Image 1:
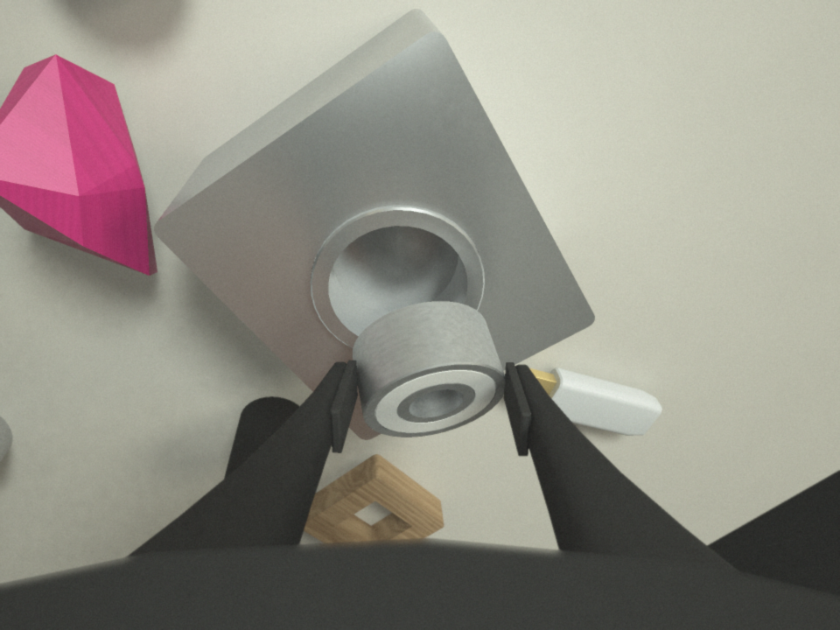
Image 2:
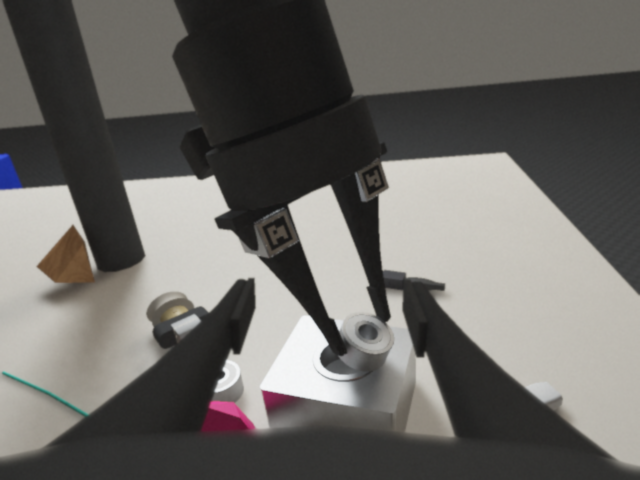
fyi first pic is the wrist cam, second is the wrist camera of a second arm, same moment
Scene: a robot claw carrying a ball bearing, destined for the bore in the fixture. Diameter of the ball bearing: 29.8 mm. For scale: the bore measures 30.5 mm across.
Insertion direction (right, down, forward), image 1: [-0.08, -0.55, 0.83]
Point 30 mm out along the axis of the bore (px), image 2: [341, 313]
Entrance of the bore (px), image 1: [398, 289]
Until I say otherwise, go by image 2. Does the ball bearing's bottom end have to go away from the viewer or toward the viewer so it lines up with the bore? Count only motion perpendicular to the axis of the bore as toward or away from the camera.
Away
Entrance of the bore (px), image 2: [345, 356]
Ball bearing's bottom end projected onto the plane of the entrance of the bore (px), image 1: [417, 323]
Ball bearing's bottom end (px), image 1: [420, 344]
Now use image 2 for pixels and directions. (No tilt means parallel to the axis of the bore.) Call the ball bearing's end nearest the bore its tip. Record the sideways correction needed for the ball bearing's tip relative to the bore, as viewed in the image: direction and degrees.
Right, 19°
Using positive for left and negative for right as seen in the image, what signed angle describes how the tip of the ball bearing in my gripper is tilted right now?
19°
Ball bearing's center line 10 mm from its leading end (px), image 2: [365, 337]
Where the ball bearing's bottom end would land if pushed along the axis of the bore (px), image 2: [361, 360]
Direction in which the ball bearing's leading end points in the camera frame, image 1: [-0.22, -0.79, 0.58]
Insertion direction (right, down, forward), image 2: [0.10, 0.89, 0.45]
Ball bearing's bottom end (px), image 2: [360, 349]
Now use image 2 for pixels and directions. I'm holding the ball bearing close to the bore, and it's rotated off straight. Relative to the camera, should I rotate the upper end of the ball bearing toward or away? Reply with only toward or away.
away
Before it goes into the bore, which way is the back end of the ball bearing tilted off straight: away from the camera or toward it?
The back end is tilted 11° toward the camera.
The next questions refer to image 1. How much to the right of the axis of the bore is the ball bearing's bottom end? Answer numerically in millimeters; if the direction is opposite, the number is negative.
3
